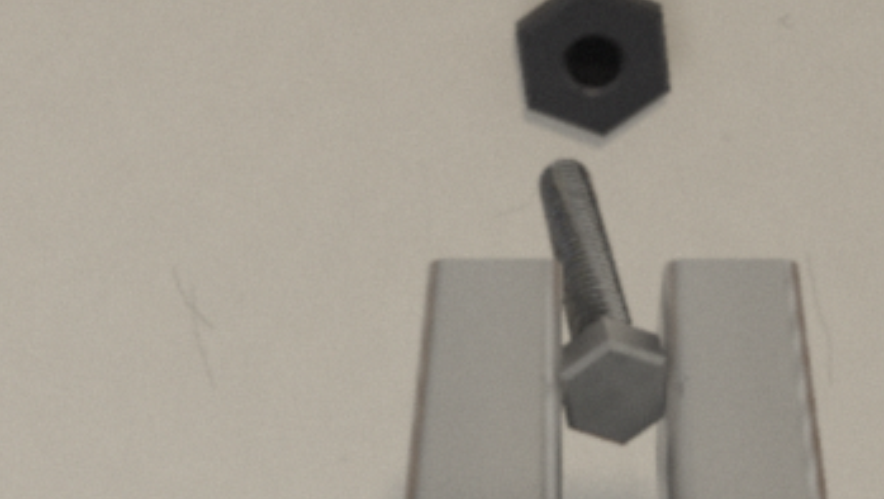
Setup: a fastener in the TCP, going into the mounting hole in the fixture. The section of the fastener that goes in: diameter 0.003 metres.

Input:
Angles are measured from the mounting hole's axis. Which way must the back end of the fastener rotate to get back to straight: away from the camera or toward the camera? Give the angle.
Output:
Away from the camera, 4°

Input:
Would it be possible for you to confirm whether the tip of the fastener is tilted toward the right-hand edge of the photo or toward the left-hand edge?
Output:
It is tilted toward the left-hand edge.

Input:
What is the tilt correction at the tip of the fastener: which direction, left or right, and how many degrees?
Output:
Right, 4°

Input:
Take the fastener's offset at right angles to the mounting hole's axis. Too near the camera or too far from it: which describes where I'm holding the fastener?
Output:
Too far from it.

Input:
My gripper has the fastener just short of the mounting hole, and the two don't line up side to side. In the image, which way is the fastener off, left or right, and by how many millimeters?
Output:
Left, 2.2 mm

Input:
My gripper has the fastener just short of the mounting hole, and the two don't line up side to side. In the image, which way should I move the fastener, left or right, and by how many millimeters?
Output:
Right, 2.2 mm

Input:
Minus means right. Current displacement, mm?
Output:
2.2 mm
